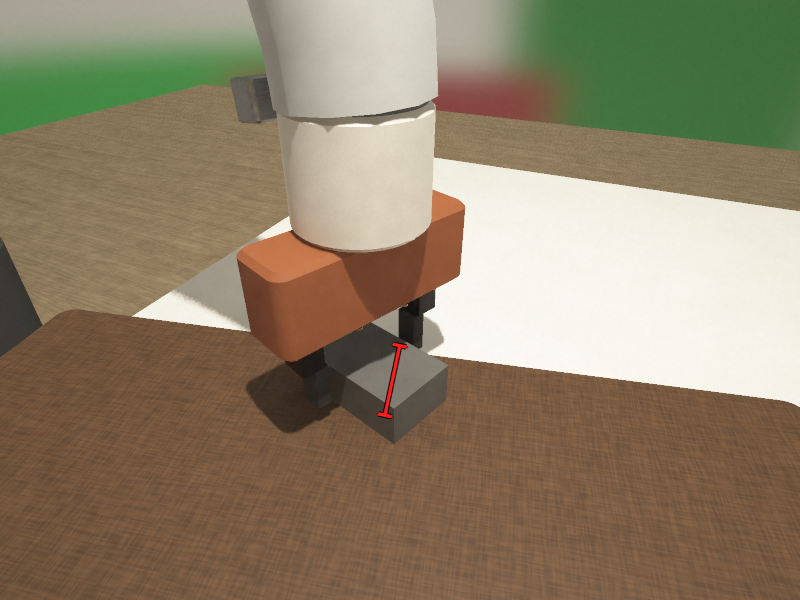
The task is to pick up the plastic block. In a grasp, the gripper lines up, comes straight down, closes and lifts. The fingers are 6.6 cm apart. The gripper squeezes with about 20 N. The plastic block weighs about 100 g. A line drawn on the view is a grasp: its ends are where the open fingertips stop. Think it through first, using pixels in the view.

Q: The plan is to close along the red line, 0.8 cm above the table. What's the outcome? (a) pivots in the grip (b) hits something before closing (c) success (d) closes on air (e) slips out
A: Open fingertips: [384, 415] and [399, 345]
Way in: a finger hits the plastic block at [372, 390].
Answer: b
